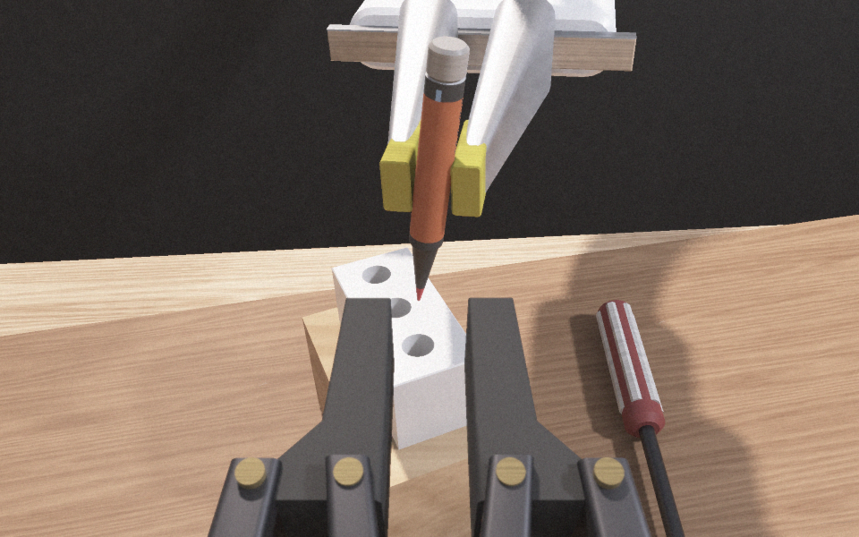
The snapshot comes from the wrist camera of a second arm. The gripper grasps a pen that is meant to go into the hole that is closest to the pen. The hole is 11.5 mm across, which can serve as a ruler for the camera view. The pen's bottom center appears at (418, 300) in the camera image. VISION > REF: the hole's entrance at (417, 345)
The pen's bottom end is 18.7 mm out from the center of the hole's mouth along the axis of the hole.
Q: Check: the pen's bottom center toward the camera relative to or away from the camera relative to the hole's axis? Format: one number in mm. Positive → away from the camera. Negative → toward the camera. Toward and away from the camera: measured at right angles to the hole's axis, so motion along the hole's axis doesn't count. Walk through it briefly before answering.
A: Bottom at (418, 300), hole at (417, 345)
Gap along the axis ≈ 18.7 mm
Pushed straight in, it lands at (421, 341)
Its miss has a component of 3.9 px away from the camera
Scale that way ≈ 2.0 px/mm
Offset = 3.9 / 2.0 = 2.0 mm
Answer: 2.0

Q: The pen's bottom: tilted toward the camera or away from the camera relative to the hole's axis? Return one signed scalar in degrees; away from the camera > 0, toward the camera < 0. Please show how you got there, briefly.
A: If it were straight, the pen would be seen about 50° from end-on
It's seen about 48° from end-on
Its top leans 50 - 48 = 2° toward the camera, so its bottom points away from the camera
Answer: 2

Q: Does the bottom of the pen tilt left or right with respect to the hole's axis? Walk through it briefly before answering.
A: Bottom at (418, 300)
50 mm back along its center line: (434, 172)
If it were straight, that would be at (410, 168)
The difference has a component of 23.0 px right
At about 3.45 px/mm, that's 23.0 / 3.45 = 6.7 mm
Its top leans asin(6.7 / 50) = 8° that way, so its bottom points left
Answer: Left
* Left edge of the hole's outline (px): (401, 346)
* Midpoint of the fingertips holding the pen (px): (430, 190)
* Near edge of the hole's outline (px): (418, 356)
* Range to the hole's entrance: 25.5 cm
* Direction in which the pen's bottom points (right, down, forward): [-0.10, 0.77, 0.64]
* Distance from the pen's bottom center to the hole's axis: 2.3 mm
